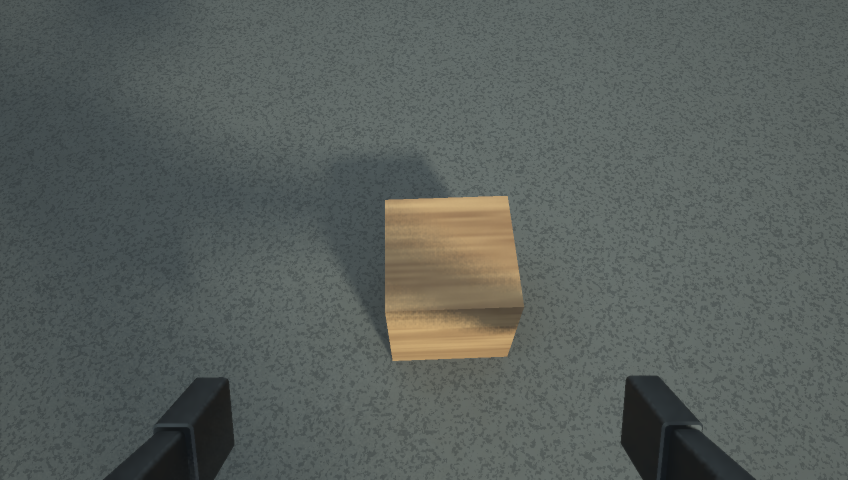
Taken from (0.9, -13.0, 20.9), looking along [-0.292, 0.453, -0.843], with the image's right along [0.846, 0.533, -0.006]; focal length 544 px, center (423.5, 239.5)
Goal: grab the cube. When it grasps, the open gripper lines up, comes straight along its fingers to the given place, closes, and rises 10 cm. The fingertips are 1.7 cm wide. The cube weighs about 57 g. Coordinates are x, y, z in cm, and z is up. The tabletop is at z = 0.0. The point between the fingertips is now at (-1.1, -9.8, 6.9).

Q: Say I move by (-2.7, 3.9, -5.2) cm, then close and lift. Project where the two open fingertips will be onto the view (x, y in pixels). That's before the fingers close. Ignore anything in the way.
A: (292, 322) and (551, 321)

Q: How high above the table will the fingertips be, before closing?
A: 1.7 cm

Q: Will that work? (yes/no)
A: yes

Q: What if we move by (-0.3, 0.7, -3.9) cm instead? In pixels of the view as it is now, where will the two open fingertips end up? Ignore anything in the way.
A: (277, 422) and (585, 421)

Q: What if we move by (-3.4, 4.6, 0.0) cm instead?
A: (253, 226) and (572, 224)

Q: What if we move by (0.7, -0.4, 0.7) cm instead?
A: (232, 436) and (652, 434)

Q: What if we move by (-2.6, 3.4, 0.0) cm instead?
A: (245, 265) and (579, 263)

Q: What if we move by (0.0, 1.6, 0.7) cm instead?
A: (267, 350) and (654, 348)

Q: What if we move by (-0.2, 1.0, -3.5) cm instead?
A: (284, 411) and (596, 409)
